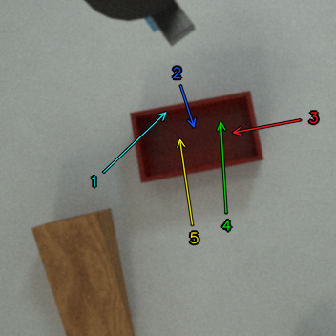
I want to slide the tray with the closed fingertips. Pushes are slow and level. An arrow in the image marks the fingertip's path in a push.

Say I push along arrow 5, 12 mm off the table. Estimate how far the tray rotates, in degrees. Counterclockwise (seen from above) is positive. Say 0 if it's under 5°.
-32
